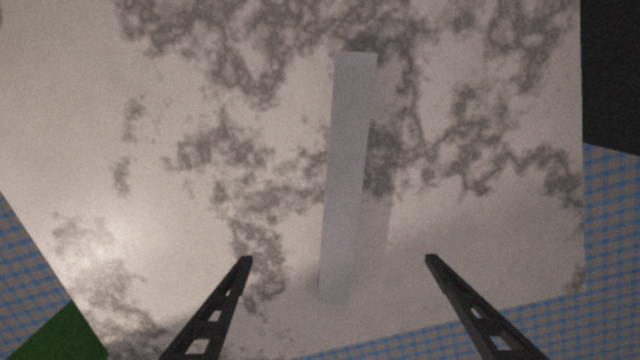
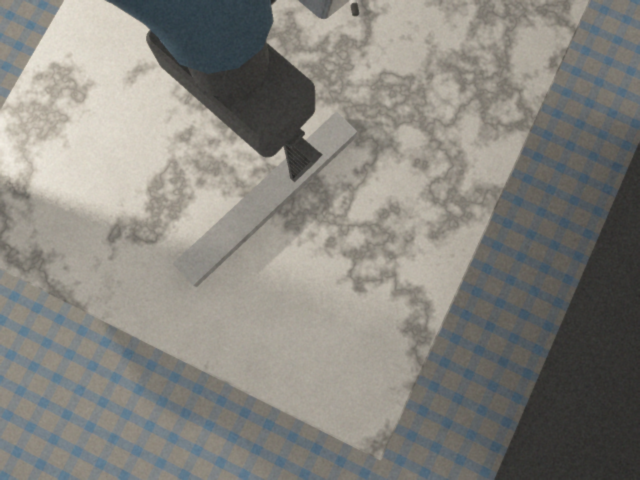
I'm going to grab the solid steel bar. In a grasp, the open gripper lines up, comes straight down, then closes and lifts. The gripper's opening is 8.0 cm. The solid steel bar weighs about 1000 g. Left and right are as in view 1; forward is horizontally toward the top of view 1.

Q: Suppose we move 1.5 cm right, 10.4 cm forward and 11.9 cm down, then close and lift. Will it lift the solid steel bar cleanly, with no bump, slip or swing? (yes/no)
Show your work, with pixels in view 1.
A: Open fingertips: [296, 41] and [406, 41]
Their height above the table: 1.5 cm
Way in: clear.
Between the pads: nothing. They close 0.4 cm to the side of it.
Answer: no

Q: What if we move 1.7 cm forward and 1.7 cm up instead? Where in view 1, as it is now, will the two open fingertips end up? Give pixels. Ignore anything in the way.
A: [241, 246] and [443, 244]

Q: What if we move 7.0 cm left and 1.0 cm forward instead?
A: [95, 240] and [272, 239]
